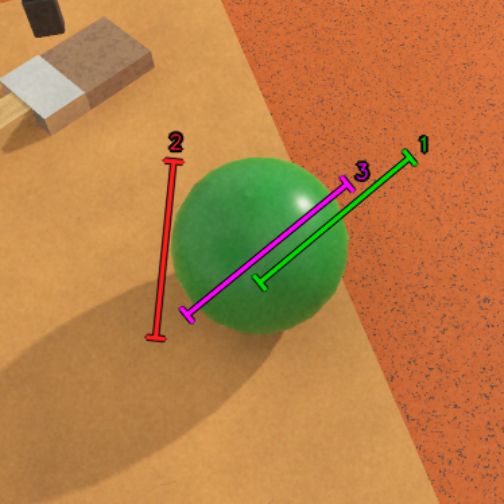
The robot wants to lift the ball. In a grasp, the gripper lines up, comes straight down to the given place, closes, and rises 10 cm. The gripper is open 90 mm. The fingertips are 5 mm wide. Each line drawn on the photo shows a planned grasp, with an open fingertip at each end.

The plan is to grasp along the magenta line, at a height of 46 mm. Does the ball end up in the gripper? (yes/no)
yes
